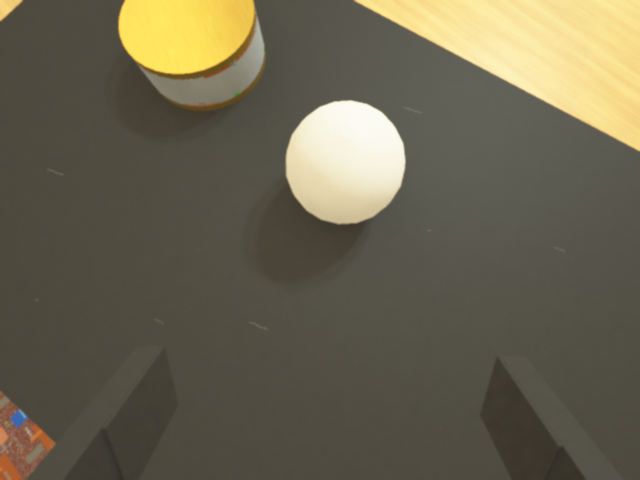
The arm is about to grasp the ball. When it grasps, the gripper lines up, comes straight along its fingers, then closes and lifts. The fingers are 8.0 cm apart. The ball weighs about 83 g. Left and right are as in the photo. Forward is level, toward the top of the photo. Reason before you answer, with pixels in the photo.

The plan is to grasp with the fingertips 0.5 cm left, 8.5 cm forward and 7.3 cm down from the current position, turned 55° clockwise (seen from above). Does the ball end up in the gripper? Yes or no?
Open fingertips: (279, 128) and (359, 241)
Their height above the table: 3.2 cm
Way in: clear.
The fingers overlap it by 2.2 cm from their tips.
Width at the pads: 5.9 cm
Once gripped, the pads press on it about 20° from head-on.
Weight: about 83 g
Center of mass: (344, 165)
The pads can hold that.
Answer: Yes
